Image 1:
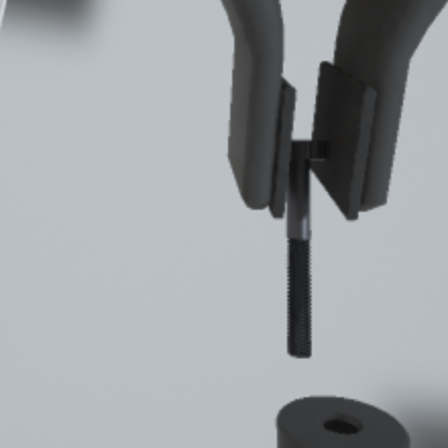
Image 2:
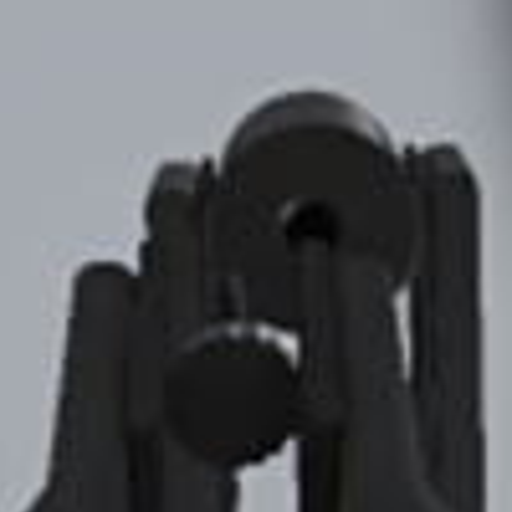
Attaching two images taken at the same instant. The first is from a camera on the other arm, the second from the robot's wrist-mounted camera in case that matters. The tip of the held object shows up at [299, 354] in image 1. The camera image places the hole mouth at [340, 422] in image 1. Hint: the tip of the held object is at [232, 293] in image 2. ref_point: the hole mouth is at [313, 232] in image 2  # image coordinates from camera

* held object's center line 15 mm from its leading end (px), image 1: [298, 229]
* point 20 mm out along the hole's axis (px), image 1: [333, 259]
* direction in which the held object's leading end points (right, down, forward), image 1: [-0.02, 1.00, -0.08]
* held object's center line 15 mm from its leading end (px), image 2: [233, 349]
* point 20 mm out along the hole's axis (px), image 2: [317, 293]
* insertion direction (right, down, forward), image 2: [0.05, -0.25, 0.97]
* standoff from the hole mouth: 9.2 mm
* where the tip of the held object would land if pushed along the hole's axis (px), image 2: [237, 266]
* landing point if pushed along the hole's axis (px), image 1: [302, 433]
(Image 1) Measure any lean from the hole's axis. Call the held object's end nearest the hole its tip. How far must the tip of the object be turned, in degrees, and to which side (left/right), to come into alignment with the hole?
1.9 degrees, right
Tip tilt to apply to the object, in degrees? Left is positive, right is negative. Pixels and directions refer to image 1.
-1.9°
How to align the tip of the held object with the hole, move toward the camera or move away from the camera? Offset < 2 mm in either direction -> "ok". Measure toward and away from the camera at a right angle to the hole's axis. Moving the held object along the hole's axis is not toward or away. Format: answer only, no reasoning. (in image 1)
away
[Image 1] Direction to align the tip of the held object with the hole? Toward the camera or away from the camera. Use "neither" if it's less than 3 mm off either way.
away
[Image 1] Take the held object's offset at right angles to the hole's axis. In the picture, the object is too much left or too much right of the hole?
Too much left
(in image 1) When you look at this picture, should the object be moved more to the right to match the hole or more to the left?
right
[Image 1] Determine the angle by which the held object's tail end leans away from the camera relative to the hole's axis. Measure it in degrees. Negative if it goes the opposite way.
0.7
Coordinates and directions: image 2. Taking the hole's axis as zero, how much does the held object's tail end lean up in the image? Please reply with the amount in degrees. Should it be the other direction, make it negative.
0.1
